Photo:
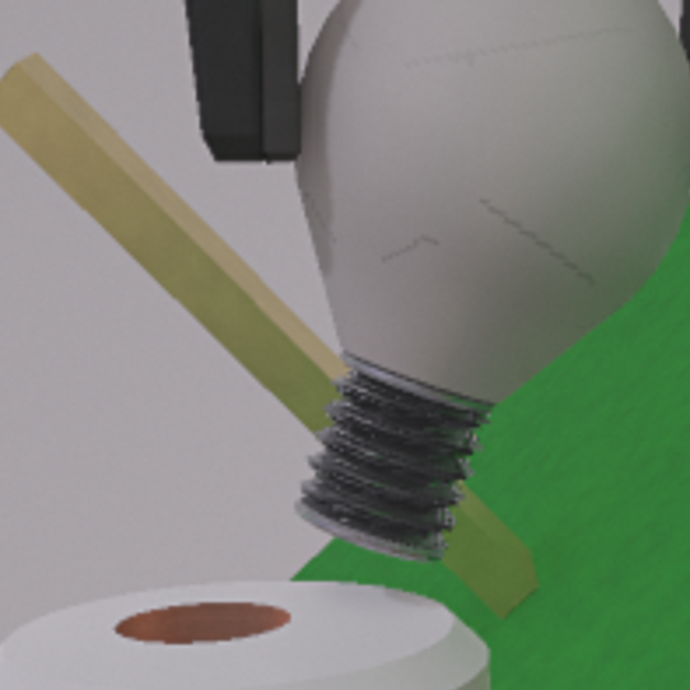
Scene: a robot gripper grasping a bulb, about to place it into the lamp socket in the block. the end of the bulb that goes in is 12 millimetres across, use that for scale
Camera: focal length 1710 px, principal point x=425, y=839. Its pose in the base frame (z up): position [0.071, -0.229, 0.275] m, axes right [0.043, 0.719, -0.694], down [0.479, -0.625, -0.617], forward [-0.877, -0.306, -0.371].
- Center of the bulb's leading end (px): x=368, y=534
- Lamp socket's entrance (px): x=203, y=622
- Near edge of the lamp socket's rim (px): x=200, y=643
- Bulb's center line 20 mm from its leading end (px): x=457, y=260
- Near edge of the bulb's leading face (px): x=372, y=551
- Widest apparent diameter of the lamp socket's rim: 177 px
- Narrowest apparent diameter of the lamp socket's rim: 40 px
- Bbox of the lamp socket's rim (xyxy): [114, 602, 290, 643]
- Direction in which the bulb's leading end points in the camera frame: [-0.32, 0.89, 0.32]
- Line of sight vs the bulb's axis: 80°
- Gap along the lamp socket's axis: 5.0 mm
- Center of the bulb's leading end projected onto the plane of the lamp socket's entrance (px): x=371, y=602
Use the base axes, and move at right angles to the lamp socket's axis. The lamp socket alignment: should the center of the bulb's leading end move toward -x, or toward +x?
+x
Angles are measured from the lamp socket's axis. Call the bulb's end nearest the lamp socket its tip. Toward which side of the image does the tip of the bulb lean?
Left
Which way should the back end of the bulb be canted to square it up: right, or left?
It should be canted left.
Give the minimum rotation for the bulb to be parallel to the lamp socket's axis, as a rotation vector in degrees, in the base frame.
[21, 2, 2]
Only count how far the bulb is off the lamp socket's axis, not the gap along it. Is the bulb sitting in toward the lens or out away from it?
out
